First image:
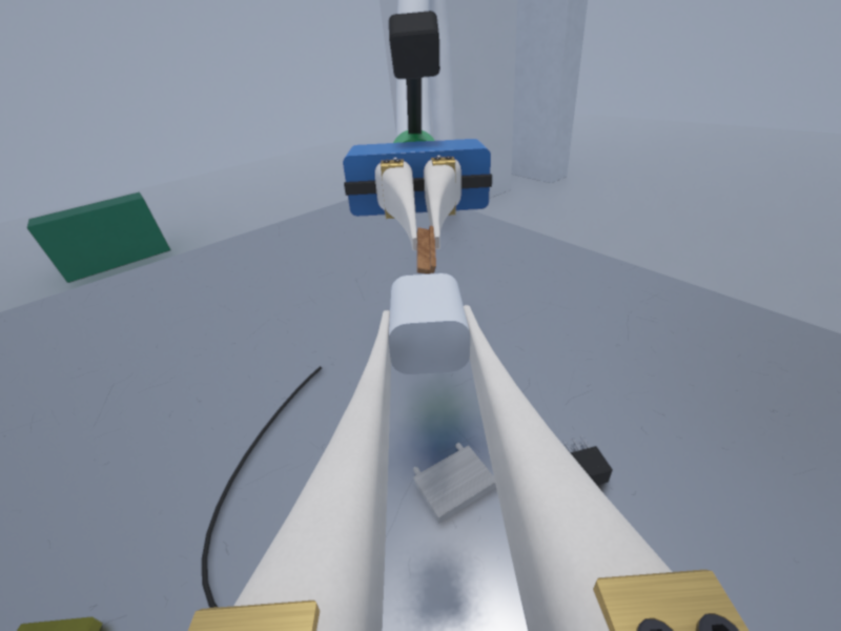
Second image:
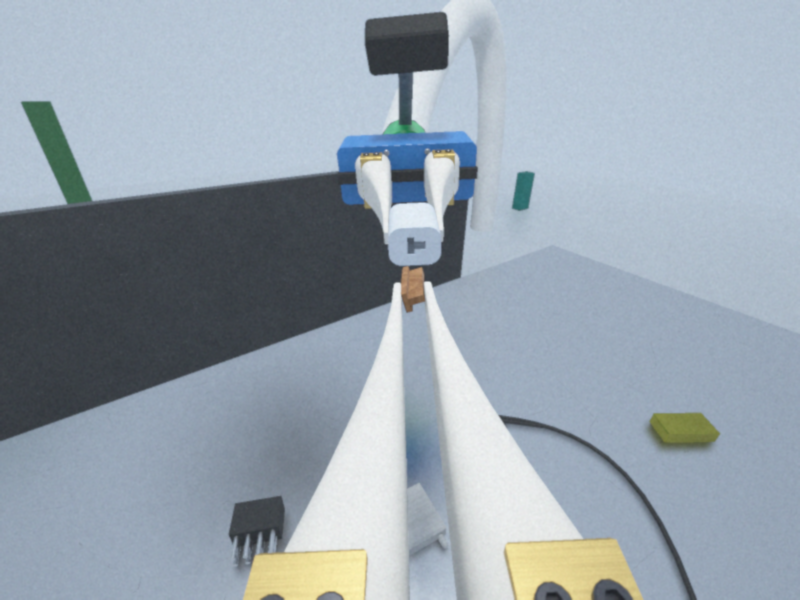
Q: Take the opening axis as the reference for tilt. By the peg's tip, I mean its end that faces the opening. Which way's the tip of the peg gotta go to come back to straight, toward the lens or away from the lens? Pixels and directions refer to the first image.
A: Toward
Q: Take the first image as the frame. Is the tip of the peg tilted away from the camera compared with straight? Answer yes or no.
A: yes
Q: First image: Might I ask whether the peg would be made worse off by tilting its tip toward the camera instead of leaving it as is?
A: No
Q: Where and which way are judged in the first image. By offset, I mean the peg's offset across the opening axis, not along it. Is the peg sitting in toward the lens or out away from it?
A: out
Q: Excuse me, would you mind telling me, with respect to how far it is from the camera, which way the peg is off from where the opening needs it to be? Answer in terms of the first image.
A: Too far from the camera
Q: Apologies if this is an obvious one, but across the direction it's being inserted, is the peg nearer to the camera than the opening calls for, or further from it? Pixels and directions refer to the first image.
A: further
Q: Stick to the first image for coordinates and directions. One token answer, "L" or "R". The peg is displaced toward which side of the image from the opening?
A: R
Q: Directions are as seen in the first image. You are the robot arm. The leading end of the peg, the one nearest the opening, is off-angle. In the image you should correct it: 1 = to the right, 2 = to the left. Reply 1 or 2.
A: 1
